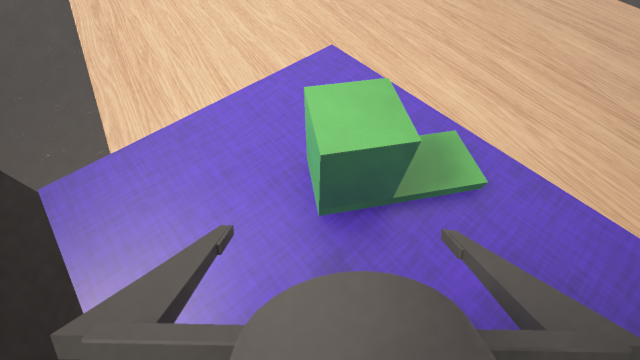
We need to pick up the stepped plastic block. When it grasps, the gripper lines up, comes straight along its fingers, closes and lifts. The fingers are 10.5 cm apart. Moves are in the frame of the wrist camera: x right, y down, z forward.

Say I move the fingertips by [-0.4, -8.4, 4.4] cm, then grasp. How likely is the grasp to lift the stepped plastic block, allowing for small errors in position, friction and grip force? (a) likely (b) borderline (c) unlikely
a

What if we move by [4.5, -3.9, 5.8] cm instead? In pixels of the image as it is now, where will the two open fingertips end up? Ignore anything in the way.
[321, 160] and [466, 164]

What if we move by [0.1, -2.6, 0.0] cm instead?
[235, 177] and [442, 182]

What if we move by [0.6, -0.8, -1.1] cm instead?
[239, 217] and [464, 221]

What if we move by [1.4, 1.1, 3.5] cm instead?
[274, 237] and [438, 240]
